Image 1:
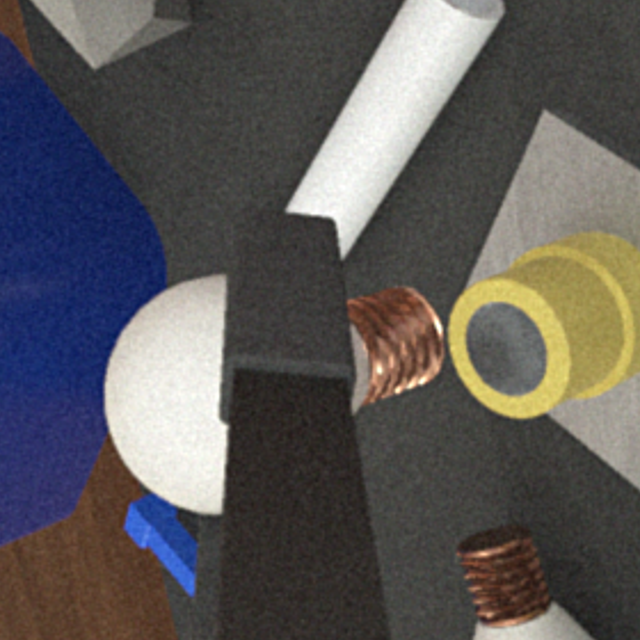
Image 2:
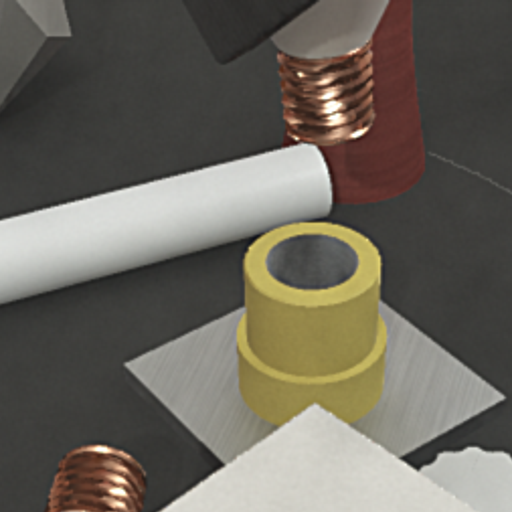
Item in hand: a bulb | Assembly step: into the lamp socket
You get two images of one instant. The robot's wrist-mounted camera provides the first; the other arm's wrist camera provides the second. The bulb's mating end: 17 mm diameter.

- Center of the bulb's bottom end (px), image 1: [411, 334]
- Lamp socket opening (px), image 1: [505, 349]
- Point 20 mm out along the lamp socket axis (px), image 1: [434, 381]
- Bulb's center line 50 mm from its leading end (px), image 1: [153, 417]
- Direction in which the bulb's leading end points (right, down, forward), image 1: [0.80, -0.23, 0.56]
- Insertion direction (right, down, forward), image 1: [0.74, -0.26, 0.63]
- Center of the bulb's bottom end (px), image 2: [329, 124]
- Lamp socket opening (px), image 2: [312, 261]
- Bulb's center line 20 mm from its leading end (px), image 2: [322, 19]
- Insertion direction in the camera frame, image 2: [0.03, 0.69, 0.72]
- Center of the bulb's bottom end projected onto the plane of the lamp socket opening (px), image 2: [327, 233]
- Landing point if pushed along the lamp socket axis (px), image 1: [499, 298]
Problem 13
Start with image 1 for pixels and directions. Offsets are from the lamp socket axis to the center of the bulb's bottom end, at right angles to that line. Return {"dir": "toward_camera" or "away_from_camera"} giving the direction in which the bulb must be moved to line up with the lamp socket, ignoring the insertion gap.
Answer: {"dir": "away_from_camera"}
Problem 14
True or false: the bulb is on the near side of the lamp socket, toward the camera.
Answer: True
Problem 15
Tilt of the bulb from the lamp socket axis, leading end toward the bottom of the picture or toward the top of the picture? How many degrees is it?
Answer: Down, 4°
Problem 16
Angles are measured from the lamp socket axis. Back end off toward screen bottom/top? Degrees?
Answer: Toward screen top, 4°
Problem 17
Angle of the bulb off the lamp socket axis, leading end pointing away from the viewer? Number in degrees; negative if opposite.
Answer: -4
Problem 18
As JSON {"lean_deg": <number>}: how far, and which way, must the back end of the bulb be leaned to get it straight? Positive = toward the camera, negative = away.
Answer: {"lean_deg": 4}
